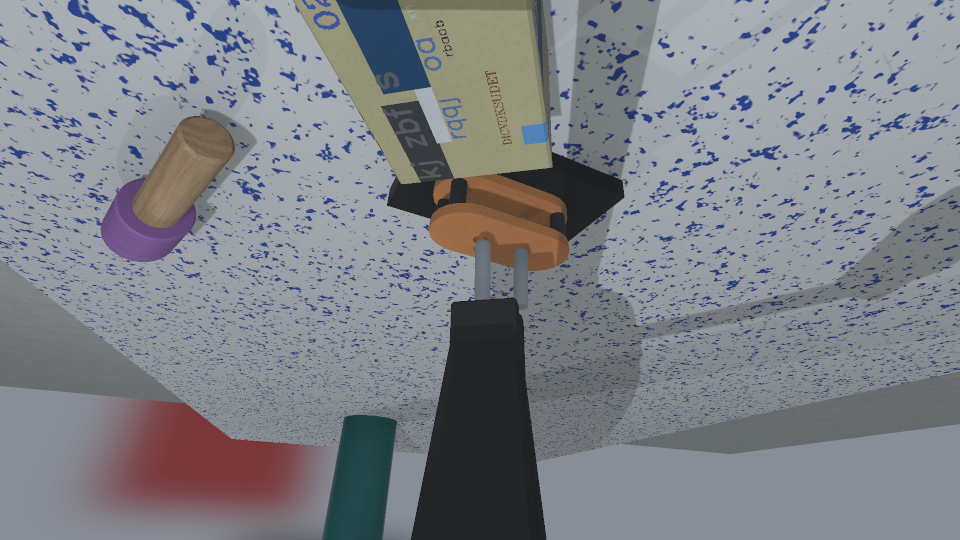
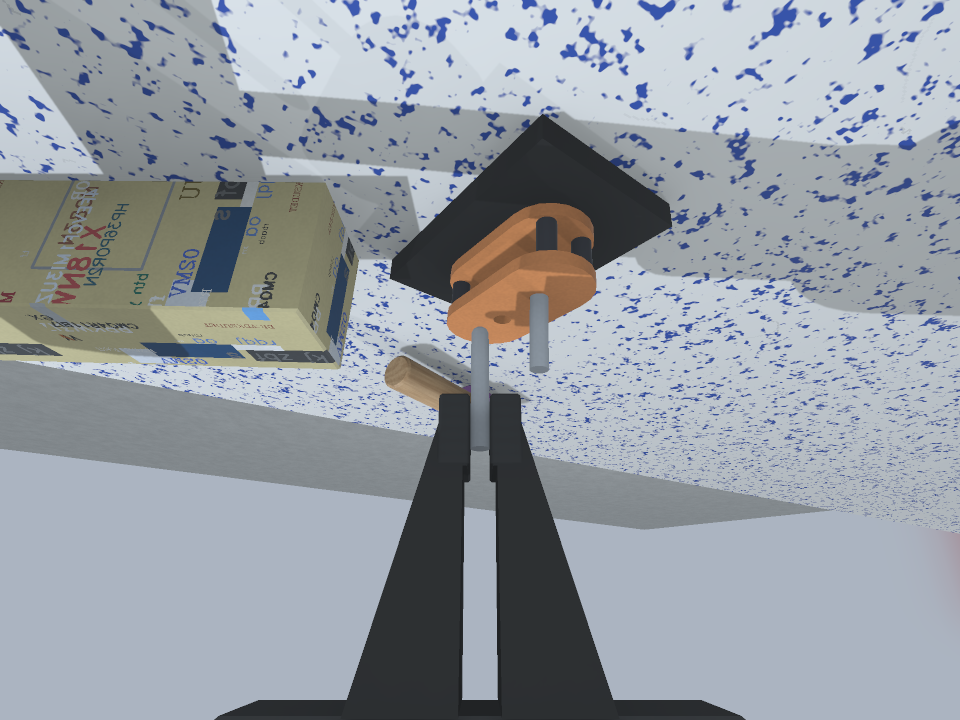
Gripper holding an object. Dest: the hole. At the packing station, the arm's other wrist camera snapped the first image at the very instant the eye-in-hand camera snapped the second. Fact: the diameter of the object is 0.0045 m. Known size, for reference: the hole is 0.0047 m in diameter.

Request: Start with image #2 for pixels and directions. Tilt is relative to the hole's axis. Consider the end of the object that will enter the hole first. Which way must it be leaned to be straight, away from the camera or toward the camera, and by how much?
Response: Toward the camera, 2°
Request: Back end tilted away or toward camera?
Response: toward
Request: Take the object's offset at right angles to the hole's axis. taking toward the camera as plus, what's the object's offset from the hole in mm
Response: +2.1 mm
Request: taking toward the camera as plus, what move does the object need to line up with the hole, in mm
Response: -2.1 mm
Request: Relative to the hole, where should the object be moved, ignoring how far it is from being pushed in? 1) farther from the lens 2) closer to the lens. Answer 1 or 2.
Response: 1
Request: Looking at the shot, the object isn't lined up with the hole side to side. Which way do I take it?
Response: Right
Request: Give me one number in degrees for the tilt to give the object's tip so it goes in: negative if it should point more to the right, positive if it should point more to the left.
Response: -3°
